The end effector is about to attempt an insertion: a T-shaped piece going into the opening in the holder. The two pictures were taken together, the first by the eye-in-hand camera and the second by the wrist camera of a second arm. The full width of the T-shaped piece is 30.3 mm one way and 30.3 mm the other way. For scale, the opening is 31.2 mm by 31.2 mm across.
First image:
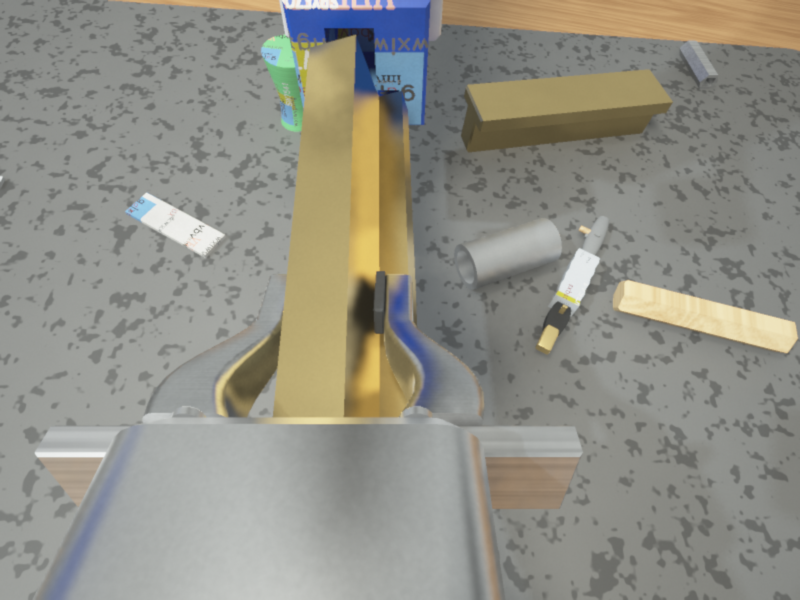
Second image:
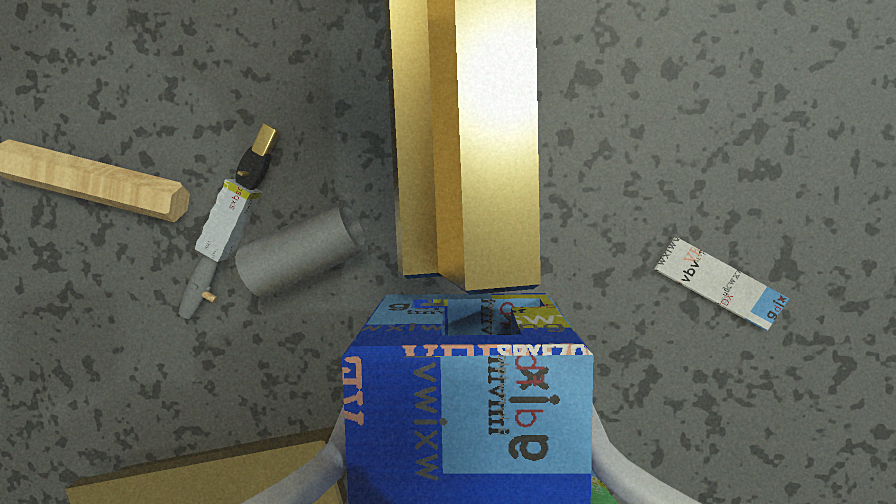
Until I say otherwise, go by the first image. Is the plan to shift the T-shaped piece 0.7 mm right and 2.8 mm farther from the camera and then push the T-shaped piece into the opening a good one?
No. Roll the T-shaped piece 15° clockwise, as seen from its rear end. Then make that move, and guide it straight in.
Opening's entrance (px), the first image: [352, 72]
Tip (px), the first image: [350, 81]
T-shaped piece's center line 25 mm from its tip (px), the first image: [348, 137]
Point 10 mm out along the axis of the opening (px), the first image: [351, 92]
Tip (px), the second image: [479, 279]
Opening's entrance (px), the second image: [478, 314]
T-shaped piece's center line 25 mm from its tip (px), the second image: [475, 159]
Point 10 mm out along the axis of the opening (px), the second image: [478, 269]
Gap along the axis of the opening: 8.2 mm
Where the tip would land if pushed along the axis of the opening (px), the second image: [480, 317]
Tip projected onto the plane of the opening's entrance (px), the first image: [351, 64]
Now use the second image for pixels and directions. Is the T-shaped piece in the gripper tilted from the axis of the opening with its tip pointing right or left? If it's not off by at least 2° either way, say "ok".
ok
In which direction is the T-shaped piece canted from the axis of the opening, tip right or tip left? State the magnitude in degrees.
1° right
